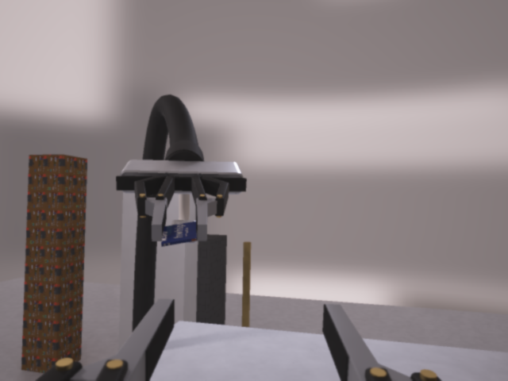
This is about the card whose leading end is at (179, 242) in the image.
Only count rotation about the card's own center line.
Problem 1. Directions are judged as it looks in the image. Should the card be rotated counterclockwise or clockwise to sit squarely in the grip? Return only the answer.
clockwise
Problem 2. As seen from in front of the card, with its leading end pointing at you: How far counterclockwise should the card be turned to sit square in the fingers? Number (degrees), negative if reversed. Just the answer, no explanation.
-10
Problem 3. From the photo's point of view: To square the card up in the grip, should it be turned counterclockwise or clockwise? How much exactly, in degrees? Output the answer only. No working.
10 degrees clockwise
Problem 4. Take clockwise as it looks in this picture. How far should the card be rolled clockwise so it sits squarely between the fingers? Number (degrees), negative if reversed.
10
